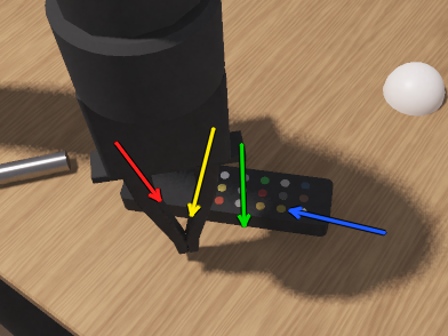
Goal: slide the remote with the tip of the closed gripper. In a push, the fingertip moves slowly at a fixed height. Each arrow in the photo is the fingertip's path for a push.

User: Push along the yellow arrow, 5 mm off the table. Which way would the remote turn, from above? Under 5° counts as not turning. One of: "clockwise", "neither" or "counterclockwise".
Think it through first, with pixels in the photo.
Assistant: The push goes from (213, 128) to (191, 214).
In the photo, it goes mostly down.
The center of mass is at (227, 194).
The push's line passes left of the center of mass.
Pushing down, left of the center of mass, turns it counterclockwise.
Answer: counterclockwise
